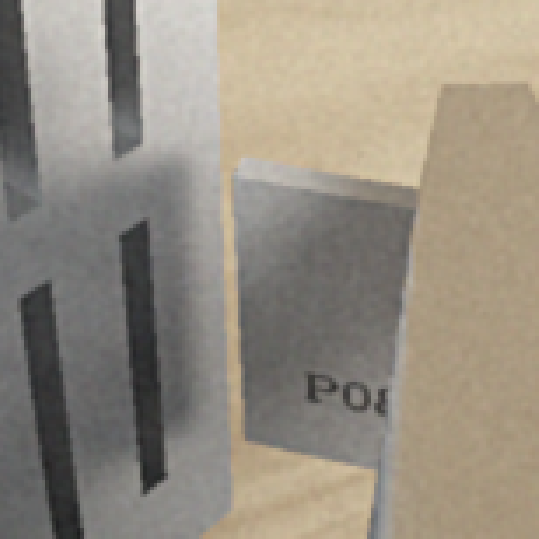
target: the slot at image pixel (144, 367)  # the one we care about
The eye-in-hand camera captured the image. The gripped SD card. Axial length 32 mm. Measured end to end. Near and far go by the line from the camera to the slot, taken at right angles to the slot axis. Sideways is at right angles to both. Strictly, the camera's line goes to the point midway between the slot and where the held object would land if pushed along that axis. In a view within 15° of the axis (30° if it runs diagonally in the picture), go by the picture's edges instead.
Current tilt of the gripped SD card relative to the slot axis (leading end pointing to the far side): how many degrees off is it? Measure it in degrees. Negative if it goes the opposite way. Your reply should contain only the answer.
-12
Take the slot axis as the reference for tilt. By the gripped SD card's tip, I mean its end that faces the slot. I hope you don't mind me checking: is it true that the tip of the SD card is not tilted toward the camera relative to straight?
No
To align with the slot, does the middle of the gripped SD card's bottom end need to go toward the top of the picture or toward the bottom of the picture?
down
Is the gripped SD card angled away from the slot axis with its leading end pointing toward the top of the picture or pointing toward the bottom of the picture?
down
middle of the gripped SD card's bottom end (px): (243, 308)
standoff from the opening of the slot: 2.4 mm
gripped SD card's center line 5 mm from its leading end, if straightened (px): (302, 340)
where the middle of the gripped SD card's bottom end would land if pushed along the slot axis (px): (215, 293)
